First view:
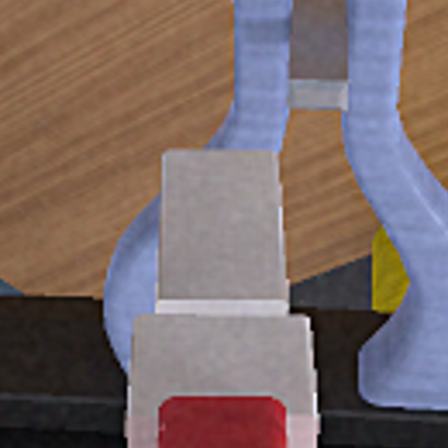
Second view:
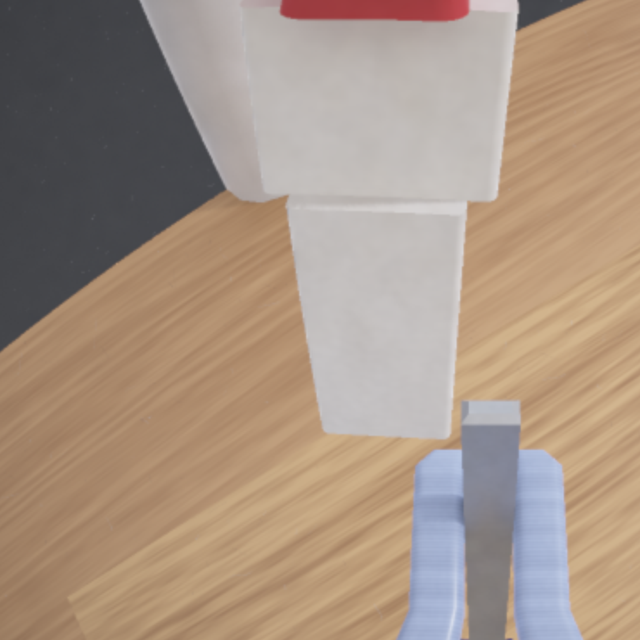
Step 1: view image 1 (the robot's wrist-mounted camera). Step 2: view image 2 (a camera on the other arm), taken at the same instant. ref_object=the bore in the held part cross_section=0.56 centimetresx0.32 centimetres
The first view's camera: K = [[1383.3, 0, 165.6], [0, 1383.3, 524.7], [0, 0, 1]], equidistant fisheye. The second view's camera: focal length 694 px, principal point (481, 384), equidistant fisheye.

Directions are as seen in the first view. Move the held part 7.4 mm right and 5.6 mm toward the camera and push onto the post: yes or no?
No. Swing the held part's tail end 5 deg left and 5 deg toward the camera, pivoting on its leading end. Then make that move, and guide it straight on.
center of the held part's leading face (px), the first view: (220, 184)
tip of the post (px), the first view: (317, 98)
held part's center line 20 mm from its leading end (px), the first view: (221, 336)
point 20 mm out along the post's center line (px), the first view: (314, 212)
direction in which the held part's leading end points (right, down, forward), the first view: [0.03, -0.73, 0.68]
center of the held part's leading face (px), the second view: (389, 400)
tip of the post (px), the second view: (490, 407)
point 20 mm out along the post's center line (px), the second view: (493, 209)
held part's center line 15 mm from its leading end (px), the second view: (383, 246)
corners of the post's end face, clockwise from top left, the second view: (468, 401), (512, 401), (512, 413), (468, 413)
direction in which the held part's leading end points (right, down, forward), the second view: [-0.07, 0.62, 0.78]
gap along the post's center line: 6.6 mm
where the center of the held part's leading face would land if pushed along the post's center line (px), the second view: (397, 454)
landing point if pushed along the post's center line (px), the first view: (225, 148)
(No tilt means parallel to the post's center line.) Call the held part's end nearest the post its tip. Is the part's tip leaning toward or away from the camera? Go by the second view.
It's leaning away from the camera.
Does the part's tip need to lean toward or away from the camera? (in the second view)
It needs to lean toward the camera.
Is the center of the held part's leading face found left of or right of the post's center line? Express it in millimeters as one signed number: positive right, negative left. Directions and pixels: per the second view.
-8.1
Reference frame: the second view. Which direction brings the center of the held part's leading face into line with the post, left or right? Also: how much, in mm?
8.1 mm right
